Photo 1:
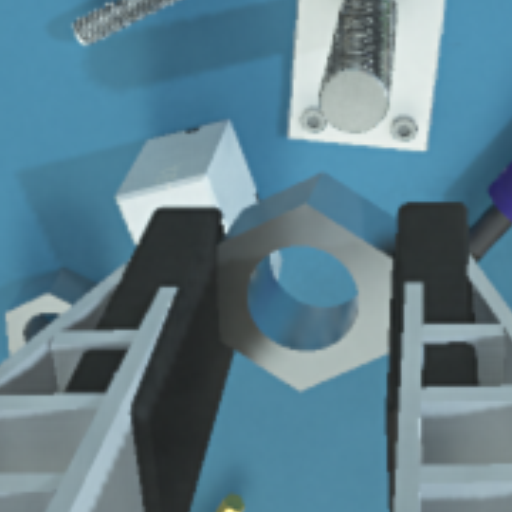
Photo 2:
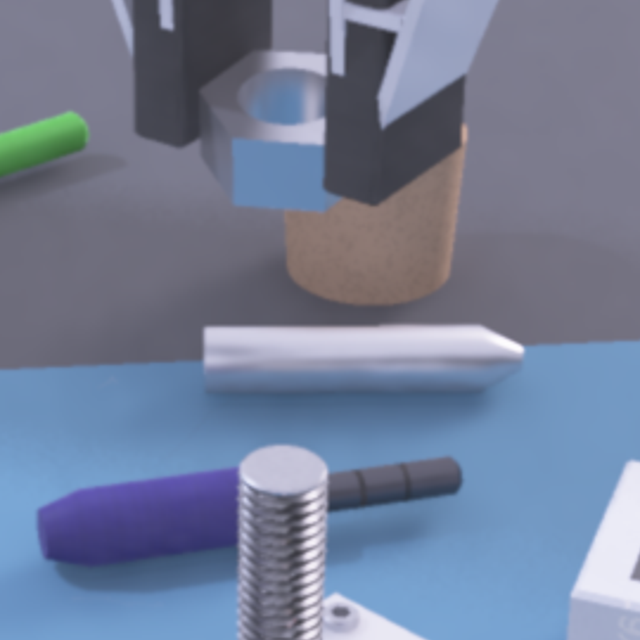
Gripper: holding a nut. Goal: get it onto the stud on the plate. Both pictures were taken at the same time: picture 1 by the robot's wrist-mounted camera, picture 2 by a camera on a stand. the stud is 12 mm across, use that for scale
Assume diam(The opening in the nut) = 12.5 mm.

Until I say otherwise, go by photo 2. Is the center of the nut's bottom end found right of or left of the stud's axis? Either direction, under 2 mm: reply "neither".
neither
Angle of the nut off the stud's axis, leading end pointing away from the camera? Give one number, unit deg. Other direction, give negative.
10
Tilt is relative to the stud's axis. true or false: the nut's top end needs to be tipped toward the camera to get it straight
false
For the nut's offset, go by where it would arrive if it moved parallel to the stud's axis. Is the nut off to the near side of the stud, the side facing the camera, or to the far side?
near
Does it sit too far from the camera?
No.
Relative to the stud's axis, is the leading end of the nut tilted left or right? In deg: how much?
Right, 1°
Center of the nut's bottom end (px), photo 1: (321, 258)
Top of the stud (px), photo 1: (353, 102)
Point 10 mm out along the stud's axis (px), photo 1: (348, 130)
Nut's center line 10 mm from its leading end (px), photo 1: (303, 298)
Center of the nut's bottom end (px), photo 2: (288, 164)
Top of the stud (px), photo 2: (283, 467)
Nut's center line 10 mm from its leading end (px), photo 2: (289, 97)
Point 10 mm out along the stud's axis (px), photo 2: (284, 403)
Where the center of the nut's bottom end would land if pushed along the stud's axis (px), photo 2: (283, 471)
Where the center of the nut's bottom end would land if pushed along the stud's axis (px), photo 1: (350, 98)
